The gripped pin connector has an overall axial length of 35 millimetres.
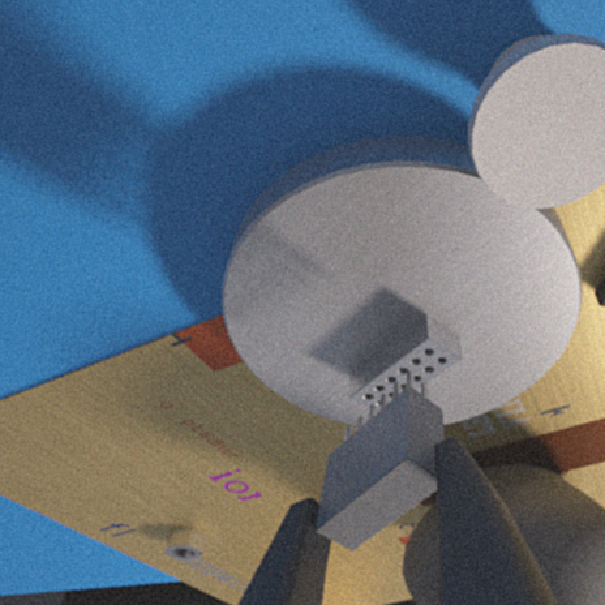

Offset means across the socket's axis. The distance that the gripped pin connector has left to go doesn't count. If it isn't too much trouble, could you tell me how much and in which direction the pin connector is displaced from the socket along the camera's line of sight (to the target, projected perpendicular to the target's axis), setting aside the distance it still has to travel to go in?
2 mm toward the camera
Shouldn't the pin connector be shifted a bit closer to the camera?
No
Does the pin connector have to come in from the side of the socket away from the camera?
No
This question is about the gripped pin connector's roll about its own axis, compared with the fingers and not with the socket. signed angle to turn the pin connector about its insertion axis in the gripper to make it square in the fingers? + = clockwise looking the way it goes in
+17.5°
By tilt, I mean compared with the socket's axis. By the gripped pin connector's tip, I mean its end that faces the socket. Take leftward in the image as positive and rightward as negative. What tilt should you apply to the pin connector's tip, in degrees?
2.9°
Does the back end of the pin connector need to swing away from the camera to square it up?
Yes
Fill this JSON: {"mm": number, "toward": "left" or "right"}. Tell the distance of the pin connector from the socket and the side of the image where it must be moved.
{"mm": 5, "toward": "right"}
